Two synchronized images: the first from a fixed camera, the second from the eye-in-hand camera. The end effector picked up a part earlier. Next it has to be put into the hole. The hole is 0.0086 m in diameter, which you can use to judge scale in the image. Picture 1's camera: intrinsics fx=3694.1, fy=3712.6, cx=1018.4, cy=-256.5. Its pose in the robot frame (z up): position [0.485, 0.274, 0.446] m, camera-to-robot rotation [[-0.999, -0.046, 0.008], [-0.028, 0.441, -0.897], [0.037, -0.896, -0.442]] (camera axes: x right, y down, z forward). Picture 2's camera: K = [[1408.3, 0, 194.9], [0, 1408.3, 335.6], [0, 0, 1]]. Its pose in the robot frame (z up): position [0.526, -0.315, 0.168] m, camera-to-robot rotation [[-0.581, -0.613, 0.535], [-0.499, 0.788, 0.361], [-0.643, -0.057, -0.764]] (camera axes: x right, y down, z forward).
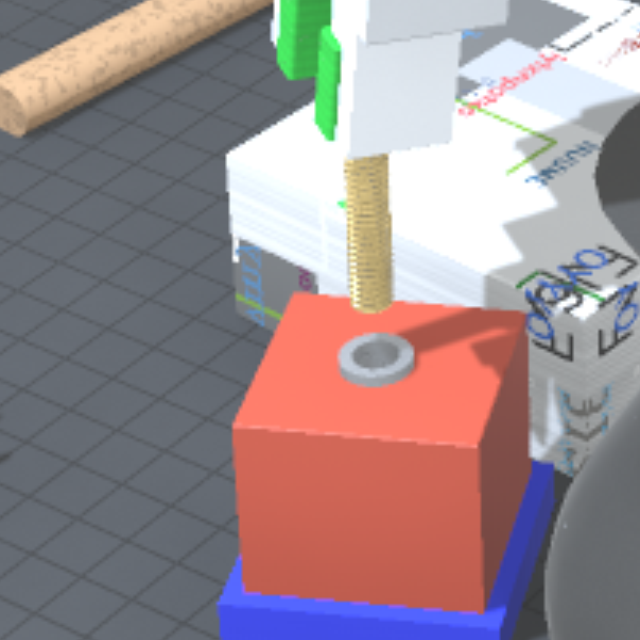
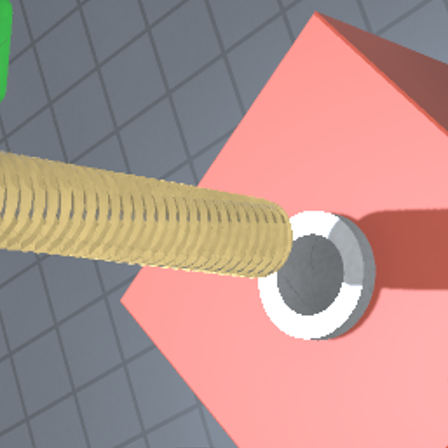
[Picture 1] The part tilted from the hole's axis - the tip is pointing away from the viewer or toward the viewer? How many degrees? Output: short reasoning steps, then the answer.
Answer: If it were straight, the part would be seen about 55° from end-on
It's seen about 54° from end-on
Its tail end leans 55 - 54 = 1° toward the viewer, so its tip points away from the viewer
=> away, 1 deg
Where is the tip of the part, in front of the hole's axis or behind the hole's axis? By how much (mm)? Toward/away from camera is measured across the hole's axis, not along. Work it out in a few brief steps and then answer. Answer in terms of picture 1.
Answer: Picture 1: tip at x=372, y=301, hole at x=375, y=354
Picture 2: tip at x=263, y=239, hole at x=309, y=274
Let g be the gap along the axis, d the offset away from picture 1's camera, and s the offset to the right in picture 1
s ≈ -0.2 mm
In picture 1 it looks 9.4 mm out along the axis: 0.82 g + 0.58 d = 9.4
In picture 2 it looks -2.8 mm across the axis (down is positive): -0.96 d + 0.29 s = -2.8
Solving: g = 9.4 mm, d = 2.9 mm
=> behind, 2.9 mm
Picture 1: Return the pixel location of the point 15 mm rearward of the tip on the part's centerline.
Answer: x=369, y=232
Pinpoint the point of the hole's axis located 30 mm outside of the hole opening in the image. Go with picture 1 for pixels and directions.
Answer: x=369, y=214
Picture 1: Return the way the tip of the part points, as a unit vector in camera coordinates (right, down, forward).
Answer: [-0.05, 0.89, 0.46]
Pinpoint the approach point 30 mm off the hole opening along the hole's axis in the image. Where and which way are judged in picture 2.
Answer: x=112, y=244
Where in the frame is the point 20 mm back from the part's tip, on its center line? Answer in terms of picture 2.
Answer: x=124, y=218
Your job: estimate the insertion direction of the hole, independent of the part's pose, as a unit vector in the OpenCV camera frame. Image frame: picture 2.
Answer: [0.64, 0.06, 0.76]
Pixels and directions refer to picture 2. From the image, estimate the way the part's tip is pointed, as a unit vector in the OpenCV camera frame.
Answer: [0.65, 0.04, 0.76]
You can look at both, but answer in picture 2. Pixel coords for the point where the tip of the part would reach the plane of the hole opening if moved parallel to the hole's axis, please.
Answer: x=318, y=249
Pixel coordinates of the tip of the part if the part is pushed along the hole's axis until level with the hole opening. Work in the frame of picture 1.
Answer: x=374, y=345
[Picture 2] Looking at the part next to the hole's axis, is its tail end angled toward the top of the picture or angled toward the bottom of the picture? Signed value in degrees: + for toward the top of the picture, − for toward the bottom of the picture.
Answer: -1
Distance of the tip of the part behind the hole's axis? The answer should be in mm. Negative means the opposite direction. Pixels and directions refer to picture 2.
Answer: -0.6
